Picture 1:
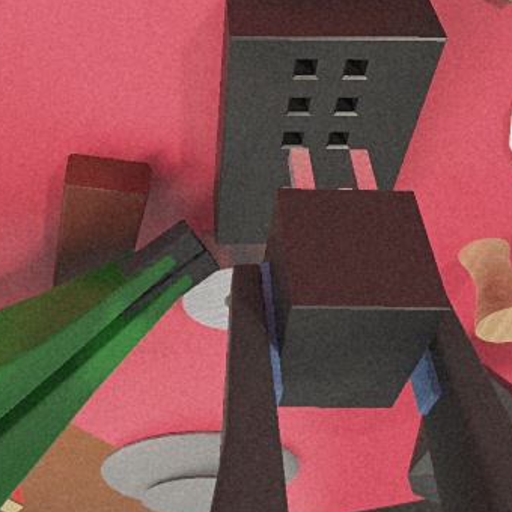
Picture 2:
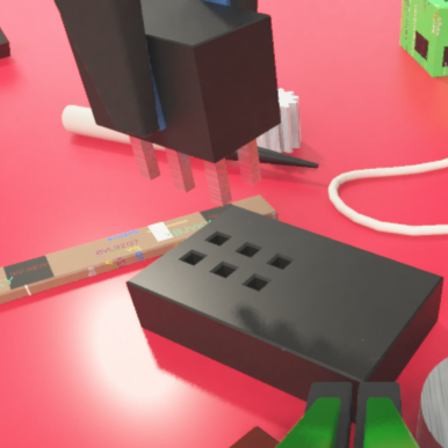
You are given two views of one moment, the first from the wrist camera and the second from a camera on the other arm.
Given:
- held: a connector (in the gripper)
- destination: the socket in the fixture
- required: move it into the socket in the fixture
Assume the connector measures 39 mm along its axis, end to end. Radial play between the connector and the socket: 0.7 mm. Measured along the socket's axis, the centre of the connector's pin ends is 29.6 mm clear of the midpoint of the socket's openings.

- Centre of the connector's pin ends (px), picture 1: (317, 193)
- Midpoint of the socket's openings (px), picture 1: (324, 106)
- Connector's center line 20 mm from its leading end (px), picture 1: (331, 271)
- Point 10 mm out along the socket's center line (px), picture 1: (330, 135)
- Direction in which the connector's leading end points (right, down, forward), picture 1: [-0.01, -0.71, 0.71]
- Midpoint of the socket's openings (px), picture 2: (236, 259)
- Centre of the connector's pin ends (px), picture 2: (201, 178)
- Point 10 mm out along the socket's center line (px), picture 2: (232, 231)
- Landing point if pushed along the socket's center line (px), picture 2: (219, 268)
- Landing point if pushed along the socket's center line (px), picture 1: (299, 102)
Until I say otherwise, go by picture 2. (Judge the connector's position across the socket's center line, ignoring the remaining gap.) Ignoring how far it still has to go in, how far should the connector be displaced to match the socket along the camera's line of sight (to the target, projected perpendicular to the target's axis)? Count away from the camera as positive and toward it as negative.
+3.4 mm
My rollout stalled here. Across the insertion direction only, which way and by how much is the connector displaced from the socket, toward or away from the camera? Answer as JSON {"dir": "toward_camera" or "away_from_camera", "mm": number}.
{"dir": "toward_camera", "mm": 3.4}
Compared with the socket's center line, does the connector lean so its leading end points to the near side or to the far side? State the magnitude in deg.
0°
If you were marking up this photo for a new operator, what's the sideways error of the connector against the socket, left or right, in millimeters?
Left, 5.6 mm
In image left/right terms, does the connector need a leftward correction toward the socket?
No
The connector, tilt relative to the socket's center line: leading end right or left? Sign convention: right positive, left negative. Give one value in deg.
1
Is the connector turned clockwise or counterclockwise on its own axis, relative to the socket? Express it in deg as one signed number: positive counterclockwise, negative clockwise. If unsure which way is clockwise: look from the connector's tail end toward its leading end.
-1
